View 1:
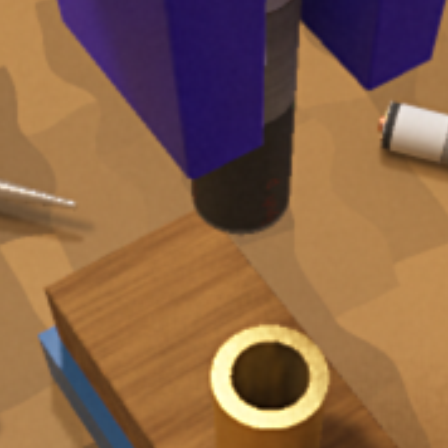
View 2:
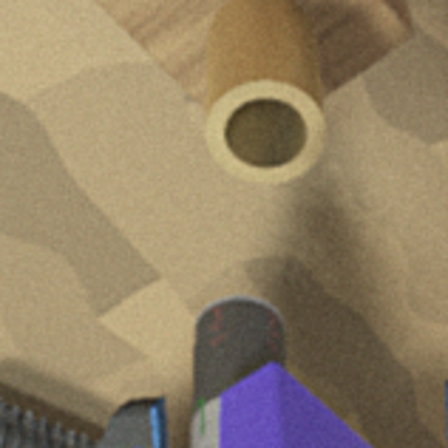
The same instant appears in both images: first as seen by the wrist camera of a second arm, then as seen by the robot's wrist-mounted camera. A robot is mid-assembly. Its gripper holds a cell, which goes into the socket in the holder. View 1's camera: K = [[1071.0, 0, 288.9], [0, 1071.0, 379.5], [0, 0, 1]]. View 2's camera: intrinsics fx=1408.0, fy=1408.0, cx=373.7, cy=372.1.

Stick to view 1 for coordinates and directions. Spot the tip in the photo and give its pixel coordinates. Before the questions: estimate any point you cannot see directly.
(241, 197)
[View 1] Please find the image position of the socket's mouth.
(270, 375)
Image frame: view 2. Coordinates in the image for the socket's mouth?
(266, 133)
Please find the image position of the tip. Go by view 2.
(239, 328)
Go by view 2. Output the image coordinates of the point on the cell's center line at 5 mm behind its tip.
(239, 356)
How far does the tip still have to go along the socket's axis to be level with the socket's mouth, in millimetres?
40.3 mm
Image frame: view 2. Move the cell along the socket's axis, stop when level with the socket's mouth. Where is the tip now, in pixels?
(237, 137)
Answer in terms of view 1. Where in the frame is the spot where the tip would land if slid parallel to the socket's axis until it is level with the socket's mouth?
(242, 377)
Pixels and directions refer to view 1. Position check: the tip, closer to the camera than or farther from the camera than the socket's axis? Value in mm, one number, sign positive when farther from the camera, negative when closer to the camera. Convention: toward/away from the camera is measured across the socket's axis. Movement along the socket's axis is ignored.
-0.3
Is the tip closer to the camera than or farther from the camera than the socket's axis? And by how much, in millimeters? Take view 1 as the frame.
closer, 0.3 mm
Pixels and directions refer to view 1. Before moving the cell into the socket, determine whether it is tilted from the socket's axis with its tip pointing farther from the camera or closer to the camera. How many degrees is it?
0°
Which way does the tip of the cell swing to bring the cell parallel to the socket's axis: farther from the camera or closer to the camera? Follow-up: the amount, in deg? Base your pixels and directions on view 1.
0°
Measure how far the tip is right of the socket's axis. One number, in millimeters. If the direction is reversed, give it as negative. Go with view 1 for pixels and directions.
-3.9
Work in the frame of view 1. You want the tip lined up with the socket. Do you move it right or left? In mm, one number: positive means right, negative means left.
3.9
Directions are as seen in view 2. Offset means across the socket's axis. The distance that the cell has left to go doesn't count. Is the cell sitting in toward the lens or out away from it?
out
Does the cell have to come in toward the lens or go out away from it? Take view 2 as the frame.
in
